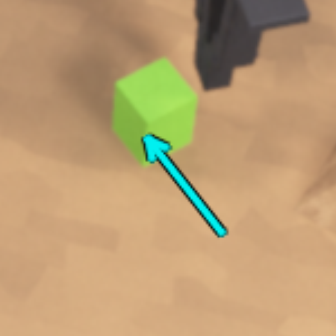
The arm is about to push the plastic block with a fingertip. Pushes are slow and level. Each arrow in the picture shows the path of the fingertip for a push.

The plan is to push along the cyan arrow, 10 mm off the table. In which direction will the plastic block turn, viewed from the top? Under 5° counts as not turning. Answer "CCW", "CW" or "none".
CW

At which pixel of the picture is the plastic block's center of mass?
[153, 113]
